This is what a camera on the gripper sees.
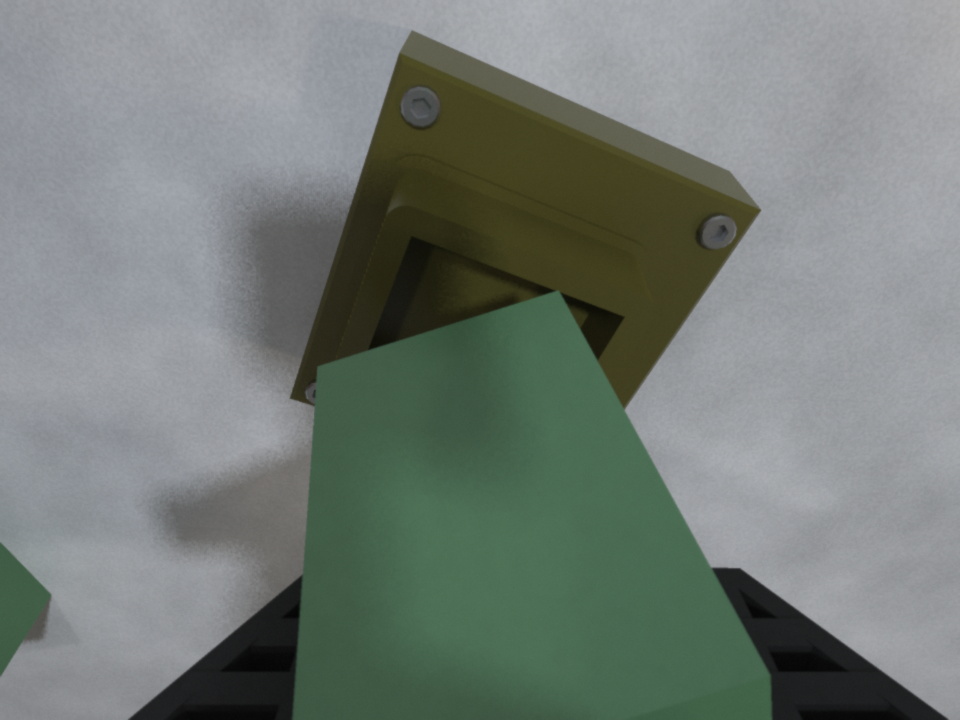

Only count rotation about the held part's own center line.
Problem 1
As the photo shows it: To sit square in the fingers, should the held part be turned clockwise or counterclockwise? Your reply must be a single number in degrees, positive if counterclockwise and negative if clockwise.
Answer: -15
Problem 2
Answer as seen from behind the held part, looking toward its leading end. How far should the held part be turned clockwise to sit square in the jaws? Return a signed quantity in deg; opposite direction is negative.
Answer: 15
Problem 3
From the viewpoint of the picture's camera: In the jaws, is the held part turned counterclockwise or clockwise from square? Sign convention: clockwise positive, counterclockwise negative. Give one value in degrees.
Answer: -15
